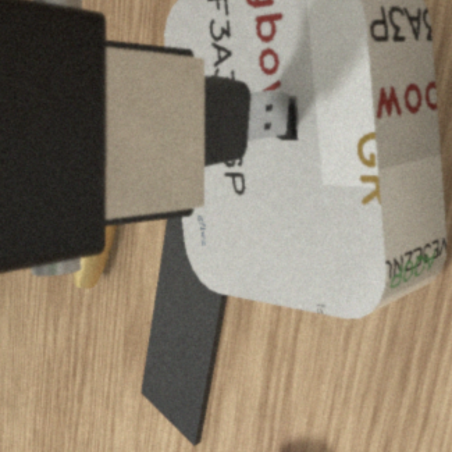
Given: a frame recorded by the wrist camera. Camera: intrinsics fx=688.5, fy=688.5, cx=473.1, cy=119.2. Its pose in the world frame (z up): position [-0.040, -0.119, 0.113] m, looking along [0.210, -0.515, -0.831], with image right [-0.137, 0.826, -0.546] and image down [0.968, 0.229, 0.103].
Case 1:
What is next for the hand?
Swing the gripped plug's back end 8.1° away from the viewer, pivoting on its tip. Roll it 13.0° anticlockwise, as seen from its back end. Shift the gripped plug 2.1 mm toward the bottom of the picture. Then guide it straight in.
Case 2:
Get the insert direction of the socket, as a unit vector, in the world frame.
[0.00, 0.00, -1.00]
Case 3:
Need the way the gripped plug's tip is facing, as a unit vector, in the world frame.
[0.03, -0.14, -0.99]
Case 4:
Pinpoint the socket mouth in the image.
(283, 120)
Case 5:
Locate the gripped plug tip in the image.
(273, 110)
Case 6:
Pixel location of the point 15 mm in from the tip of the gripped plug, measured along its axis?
(216, 118)
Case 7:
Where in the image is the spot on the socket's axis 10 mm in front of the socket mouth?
(242, 125)
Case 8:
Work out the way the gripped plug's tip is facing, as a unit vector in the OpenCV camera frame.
[0.42, -0.11, 0.90]
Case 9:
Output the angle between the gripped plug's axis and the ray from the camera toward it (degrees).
41.6°
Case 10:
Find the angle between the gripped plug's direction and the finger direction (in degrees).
10.7°
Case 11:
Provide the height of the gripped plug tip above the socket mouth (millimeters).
2.2 mm
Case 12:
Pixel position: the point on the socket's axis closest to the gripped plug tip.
(274, 121)
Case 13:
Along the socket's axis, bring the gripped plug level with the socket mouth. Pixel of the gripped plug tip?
(282, 109)
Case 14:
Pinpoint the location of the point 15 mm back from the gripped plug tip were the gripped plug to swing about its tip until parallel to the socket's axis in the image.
(207, 118)
